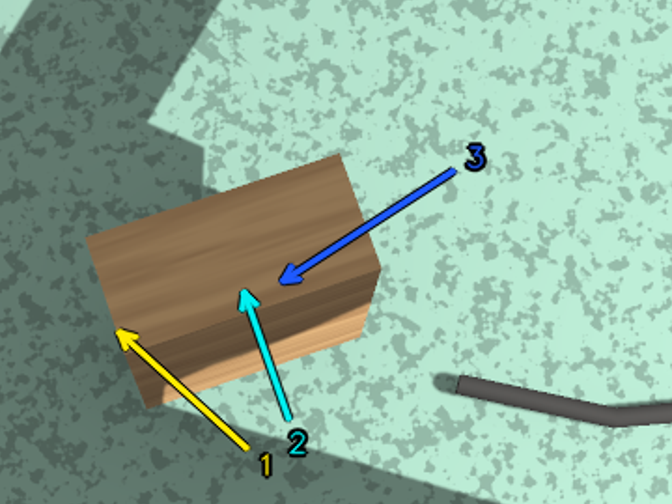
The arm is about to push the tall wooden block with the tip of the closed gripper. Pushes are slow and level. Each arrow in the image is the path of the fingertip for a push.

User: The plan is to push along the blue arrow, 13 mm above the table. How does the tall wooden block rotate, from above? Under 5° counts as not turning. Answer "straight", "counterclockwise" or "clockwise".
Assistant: straight
